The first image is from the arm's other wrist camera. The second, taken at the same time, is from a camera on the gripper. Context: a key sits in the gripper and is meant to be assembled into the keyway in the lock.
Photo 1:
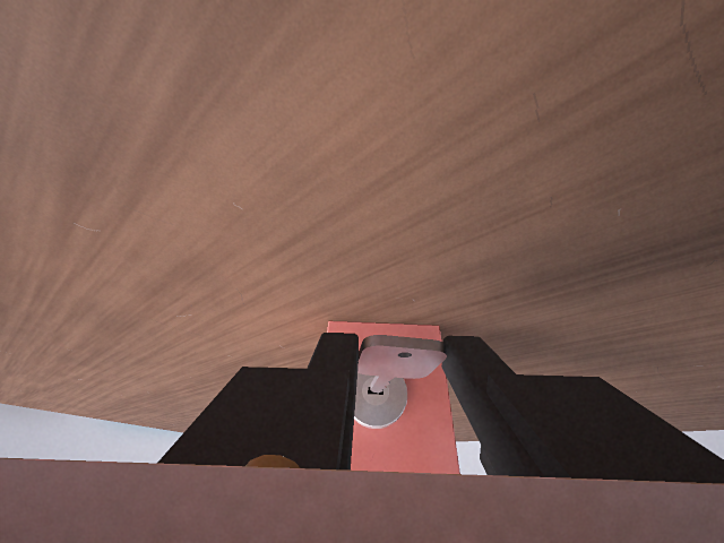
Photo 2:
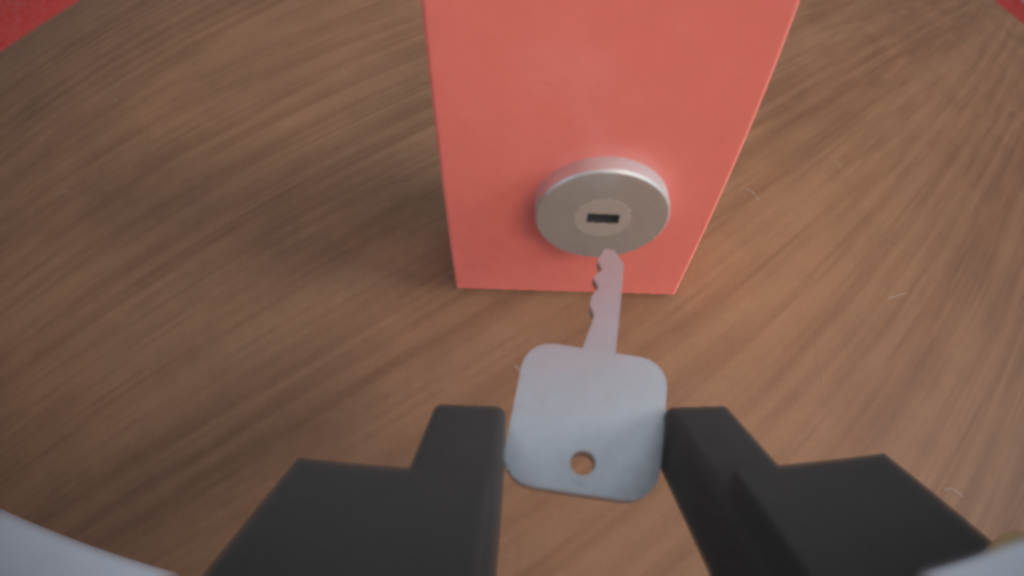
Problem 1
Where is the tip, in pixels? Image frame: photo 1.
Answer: [376, 389]

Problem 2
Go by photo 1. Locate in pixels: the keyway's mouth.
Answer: [375, 390]

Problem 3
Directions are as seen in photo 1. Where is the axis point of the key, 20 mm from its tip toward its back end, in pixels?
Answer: [387, 374]

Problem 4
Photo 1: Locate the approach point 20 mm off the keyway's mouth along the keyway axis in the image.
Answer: [377, 376]

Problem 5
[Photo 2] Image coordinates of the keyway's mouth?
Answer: [603, 218]

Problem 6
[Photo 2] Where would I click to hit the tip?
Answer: [608, 252]

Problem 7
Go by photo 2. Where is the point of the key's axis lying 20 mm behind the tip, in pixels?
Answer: [598, 344]

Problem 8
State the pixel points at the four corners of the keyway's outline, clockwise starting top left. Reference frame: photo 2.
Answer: [587, 213], [620, 214], [618, 223], [585, 222]

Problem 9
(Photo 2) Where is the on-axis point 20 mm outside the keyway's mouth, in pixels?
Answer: [609, 300]

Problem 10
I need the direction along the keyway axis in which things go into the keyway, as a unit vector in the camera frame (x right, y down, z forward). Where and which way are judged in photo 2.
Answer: [0.03, -0.85, 0.53]

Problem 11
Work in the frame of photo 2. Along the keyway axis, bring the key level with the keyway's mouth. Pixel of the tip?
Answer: [604, 210]

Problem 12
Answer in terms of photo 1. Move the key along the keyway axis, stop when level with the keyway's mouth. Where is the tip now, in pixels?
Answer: [375, 396]

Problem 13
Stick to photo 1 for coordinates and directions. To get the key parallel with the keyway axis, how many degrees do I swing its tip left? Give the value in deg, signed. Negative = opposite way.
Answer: -9

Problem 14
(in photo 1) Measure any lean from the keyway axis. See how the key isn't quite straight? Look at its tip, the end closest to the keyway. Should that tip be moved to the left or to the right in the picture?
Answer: Right

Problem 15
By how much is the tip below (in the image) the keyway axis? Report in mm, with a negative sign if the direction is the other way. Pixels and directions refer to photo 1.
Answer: 3

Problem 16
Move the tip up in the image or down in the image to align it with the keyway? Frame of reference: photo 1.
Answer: up
